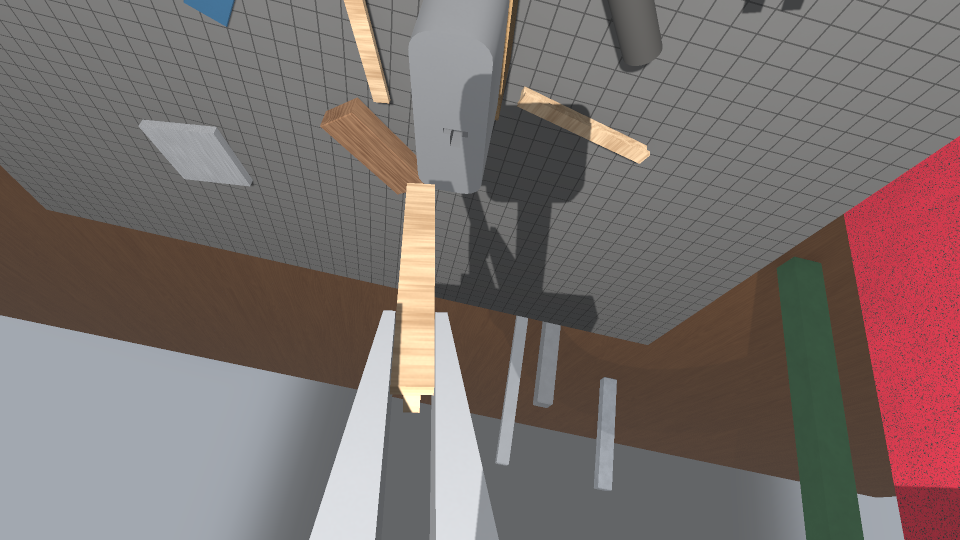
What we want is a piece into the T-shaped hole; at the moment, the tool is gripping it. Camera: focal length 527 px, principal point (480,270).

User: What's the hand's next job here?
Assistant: Swing the piece's back end 7.1 deg to the left and 24.4 deg away from the viewer, pivoting on its tip. Shift the piece 6.6 mm to the right and 6.4 mm away from the viewer. Then push it straight in.
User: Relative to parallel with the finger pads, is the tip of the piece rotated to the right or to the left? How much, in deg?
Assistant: 0.0 deg
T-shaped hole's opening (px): (455,138)
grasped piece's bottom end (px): (420,195)
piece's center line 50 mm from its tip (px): (415,304)
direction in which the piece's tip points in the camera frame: [-0.06, -0.65, 0.76]
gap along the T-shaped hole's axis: 31.8 mm
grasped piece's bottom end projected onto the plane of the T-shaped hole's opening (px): (440,121)
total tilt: 25.4 deg
